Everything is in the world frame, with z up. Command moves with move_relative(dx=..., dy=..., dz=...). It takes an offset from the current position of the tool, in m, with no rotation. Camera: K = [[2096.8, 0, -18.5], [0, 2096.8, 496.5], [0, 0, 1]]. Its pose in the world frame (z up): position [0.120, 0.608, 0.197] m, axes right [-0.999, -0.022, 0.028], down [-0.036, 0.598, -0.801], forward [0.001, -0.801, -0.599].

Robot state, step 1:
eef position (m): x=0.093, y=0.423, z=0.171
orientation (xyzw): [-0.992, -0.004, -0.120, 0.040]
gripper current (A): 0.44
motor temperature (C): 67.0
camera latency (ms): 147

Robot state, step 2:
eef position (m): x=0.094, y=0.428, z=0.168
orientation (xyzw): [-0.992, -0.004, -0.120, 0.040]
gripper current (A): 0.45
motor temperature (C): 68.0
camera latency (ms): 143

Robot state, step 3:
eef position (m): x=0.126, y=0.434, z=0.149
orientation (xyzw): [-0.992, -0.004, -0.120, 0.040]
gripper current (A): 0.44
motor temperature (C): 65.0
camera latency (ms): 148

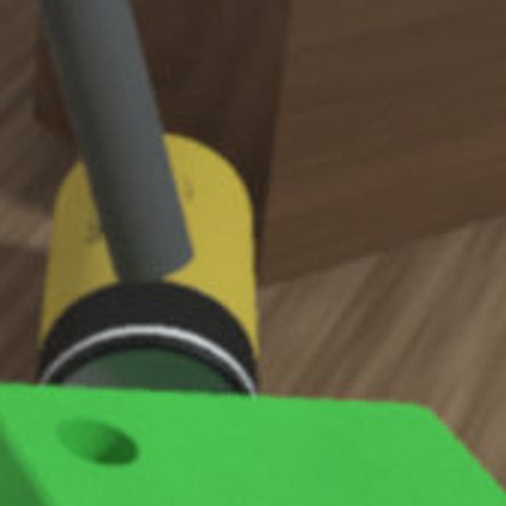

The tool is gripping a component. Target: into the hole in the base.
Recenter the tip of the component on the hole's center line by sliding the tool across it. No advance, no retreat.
move_relative(dx=0.000, dy=0.001, dz=0.000)
